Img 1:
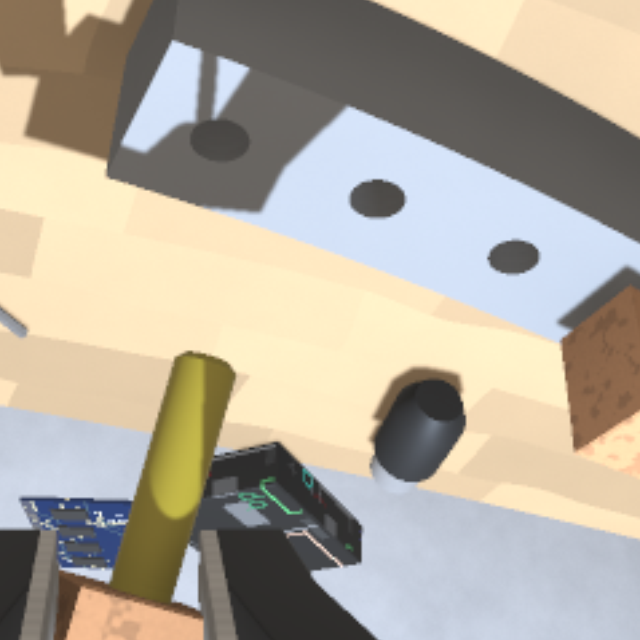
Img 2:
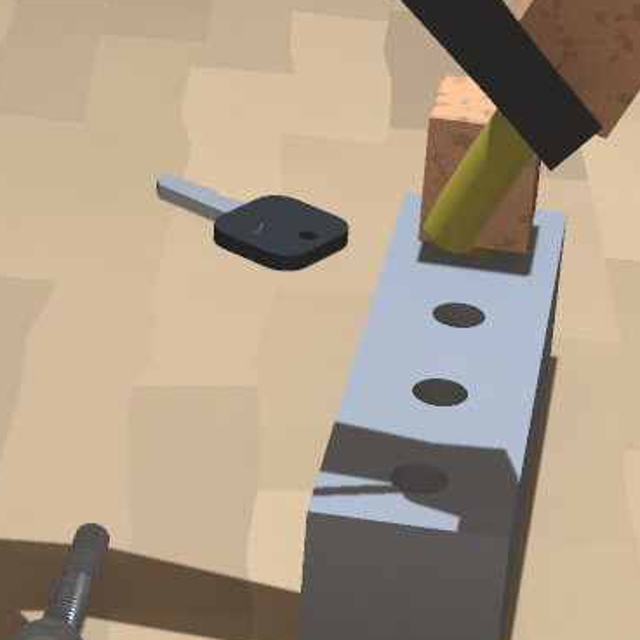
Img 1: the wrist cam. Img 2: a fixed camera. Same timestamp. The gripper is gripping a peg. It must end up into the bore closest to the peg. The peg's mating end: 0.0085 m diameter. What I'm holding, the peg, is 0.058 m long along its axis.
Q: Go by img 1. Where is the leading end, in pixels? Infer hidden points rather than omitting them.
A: (207, 359)
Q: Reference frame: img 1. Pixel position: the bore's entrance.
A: (219, 140)
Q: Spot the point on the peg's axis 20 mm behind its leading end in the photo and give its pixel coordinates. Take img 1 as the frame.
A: (165, 504)
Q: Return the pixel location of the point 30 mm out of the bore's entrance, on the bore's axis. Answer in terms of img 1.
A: (208, 286)
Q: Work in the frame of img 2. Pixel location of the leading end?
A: (443, 238)
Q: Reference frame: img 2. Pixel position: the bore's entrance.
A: (419, 478)
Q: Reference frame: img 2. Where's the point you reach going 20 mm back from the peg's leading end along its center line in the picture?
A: (509, 140)
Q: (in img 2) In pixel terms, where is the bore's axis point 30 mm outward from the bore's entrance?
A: (435, 310)
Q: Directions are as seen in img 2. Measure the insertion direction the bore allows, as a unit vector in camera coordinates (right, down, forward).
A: [-0.09, 0.91, 0.40]
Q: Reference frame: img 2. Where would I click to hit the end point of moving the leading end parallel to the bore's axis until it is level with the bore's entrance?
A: (421, 476)
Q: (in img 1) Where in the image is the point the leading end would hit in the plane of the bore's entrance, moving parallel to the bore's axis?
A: (224, 143)
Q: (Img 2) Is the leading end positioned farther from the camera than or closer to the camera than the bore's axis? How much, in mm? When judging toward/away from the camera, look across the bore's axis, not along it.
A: 0.8 mm farther
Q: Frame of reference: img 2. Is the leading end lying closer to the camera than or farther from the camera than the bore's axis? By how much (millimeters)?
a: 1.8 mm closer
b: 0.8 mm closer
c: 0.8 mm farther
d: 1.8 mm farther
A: c
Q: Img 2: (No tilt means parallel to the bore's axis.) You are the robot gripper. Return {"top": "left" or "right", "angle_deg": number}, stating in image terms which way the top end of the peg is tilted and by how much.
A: {"top": "right", "angle_deg": 25}
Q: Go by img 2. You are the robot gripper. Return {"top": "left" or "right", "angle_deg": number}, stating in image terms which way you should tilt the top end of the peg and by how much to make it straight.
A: {"top": "left", "angle_deg": 25}
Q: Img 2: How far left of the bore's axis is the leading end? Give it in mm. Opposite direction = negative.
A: -0.3
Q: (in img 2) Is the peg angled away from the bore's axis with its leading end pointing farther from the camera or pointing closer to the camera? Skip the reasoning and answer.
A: farther
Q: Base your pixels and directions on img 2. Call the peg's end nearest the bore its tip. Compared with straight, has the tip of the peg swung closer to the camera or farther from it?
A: farther
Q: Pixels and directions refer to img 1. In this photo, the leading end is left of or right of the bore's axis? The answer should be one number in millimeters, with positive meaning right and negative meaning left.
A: 0.7
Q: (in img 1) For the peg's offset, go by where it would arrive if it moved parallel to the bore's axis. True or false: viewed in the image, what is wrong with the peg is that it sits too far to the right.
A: True
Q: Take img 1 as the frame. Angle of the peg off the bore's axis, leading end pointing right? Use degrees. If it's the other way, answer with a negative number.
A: 11
